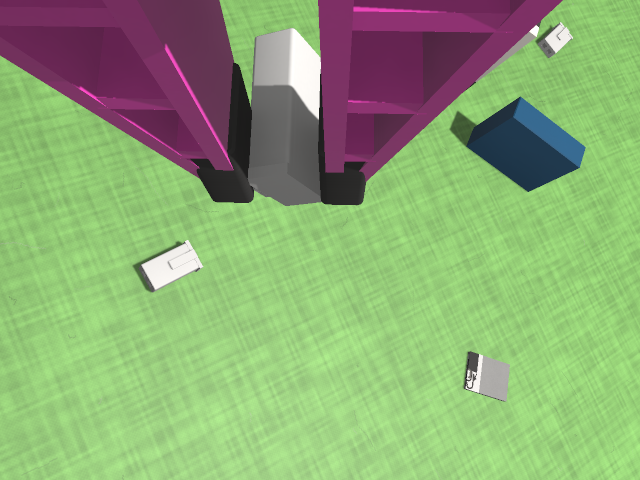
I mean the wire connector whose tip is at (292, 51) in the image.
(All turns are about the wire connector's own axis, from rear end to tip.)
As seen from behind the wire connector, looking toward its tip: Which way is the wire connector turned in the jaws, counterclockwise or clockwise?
counterclockwise
